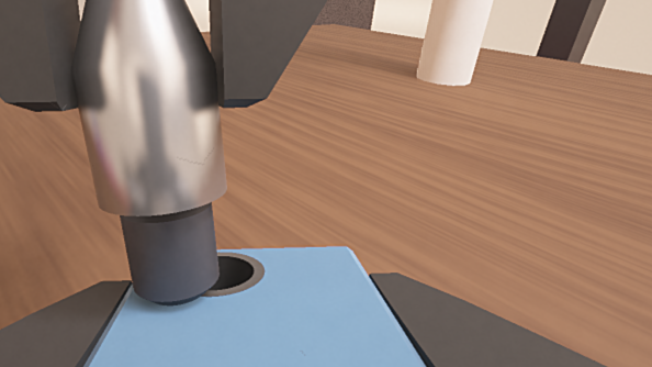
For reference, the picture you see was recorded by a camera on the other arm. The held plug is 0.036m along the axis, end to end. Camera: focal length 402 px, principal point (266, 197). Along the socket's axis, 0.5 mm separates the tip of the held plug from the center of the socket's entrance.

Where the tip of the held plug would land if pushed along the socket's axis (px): (178, 291)
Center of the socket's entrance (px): (215, 271)
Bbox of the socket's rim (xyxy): [175, 256, 254, 291]
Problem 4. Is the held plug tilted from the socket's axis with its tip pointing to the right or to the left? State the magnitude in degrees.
3° right
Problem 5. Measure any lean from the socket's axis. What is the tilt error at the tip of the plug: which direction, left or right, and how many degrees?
Right, 3°
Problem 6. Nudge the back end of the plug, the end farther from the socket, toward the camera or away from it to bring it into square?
Away from it
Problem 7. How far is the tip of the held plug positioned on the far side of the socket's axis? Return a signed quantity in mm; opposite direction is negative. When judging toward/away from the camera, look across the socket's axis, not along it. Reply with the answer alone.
-5.3
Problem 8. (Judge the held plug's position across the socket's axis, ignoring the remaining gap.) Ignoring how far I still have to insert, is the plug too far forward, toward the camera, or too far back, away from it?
It's too far forward.
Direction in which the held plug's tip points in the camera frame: [0.06, 0.95, 0.32]
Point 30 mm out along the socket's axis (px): (205, 66)
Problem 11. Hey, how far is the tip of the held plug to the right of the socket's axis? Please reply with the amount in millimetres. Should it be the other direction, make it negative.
-5.4
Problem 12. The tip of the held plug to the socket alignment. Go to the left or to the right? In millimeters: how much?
5.4 mm right
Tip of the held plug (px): (178, 288)
